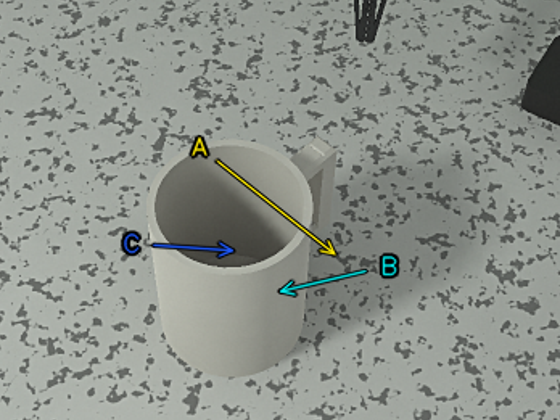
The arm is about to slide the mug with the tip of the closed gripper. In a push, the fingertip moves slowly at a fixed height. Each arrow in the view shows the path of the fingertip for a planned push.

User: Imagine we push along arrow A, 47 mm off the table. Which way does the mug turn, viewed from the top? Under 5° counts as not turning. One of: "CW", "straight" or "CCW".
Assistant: CW
